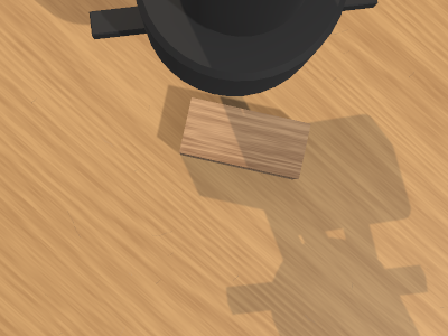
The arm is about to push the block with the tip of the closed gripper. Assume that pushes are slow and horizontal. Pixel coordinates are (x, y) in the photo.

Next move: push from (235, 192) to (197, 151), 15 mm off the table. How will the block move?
It slides, and turns clockwise by about 10° (seen from above).
